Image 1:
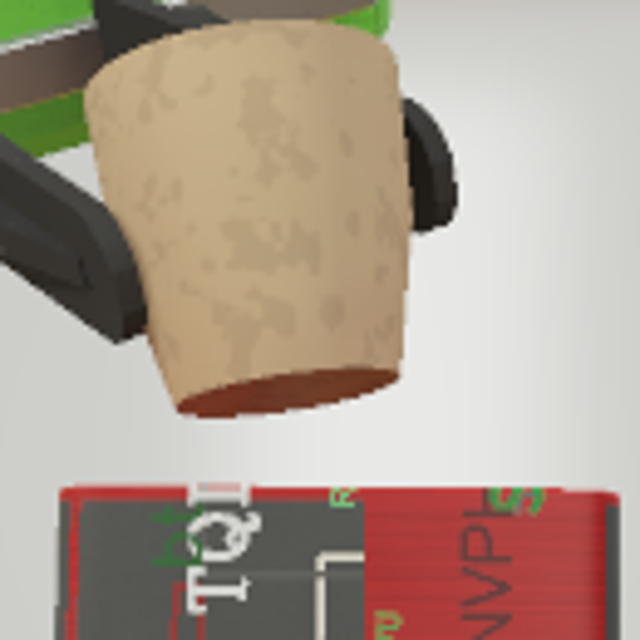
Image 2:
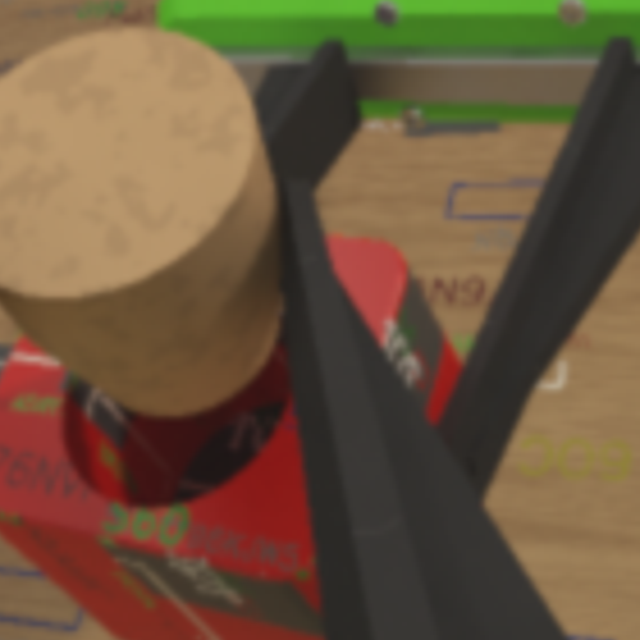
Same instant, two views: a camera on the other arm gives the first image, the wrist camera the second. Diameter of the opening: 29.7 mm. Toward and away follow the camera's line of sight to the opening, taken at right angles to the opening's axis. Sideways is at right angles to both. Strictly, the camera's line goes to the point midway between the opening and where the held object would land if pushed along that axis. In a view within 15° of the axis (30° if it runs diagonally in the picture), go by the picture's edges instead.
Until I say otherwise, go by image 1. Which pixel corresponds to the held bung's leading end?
(288, 394)
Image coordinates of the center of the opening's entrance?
(340, 509)
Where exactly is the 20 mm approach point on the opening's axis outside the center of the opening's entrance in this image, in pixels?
(342, 307)
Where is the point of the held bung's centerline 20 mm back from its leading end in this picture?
(258, 194)
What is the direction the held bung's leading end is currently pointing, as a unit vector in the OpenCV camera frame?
[0.15, 0.98, -0.09]
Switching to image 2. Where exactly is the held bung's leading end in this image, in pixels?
(180, 321)
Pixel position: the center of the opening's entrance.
(175, 384)
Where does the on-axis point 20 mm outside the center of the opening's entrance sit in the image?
(98, 289)
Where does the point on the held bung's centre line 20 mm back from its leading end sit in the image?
(127, 218)
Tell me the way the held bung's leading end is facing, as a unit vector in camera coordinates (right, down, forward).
[0.26, 0.67, 0.69]
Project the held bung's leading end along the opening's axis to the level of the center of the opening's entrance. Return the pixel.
(220, 372)
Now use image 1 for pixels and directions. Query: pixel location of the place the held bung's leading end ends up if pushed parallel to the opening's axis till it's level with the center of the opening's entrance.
(286, 506)
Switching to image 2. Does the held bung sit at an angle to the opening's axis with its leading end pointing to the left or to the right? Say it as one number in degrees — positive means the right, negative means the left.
-6
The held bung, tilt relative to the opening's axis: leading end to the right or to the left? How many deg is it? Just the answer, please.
6° left
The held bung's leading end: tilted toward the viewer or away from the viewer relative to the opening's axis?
away
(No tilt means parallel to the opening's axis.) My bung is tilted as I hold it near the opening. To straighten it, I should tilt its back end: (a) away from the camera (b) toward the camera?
a
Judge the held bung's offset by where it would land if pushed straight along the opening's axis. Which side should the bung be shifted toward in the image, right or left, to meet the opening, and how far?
Left, 4.8 mm
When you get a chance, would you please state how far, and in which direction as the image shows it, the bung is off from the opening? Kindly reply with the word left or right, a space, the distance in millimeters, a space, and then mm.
right 4.8 mm
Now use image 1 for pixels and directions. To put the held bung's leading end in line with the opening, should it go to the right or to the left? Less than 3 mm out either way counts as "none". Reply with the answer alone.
right
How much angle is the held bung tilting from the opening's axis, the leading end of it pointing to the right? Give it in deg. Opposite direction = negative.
9
